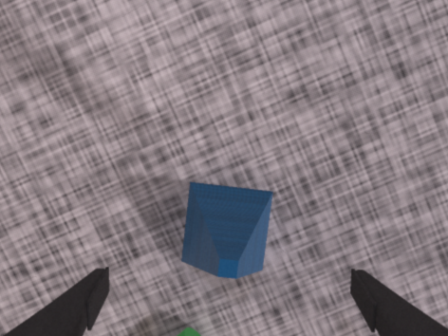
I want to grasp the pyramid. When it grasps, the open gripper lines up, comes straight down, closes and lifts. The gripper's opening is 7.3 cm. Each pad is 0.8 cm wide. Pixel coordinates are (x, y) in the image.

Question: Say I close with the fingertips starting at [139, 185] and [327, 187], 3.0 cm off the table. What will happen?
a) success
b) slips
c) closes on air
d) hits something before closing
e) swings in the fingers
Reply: c
